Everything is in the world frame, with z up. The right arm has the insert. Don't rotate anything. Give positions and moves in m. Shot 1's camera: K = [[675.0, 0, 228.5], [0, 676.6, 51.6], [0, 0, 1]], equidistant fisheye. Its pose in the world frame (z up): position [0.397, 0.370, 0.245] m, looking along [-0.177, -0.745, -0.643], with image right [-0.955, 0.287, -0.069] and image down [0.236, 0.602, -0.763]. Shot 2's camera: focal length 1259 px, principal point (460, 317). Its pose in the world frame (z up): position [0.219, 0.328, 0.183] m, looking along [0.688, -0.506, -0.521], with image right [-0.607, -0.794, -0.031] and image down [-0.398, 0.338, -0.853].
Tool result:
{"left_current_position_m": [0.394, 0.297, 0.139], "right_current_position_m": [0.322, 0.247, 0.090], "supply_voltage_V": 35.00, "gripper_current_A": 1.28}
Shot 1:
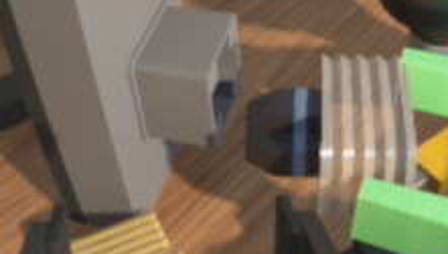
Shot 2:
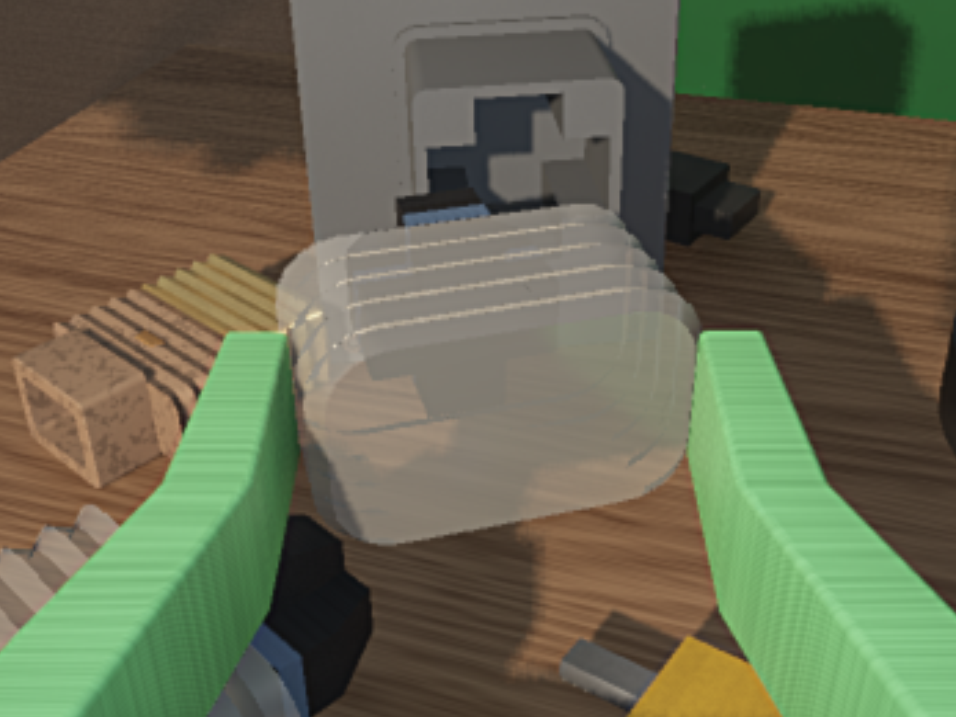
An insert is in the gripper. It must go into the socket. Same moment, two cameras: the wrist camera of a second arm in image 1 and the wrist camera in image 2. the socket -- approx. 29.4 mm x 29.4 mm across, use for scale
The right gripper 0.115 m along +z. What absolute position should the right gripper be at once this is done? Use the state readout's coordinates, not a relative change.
[0.322, 0.247, 0.205]
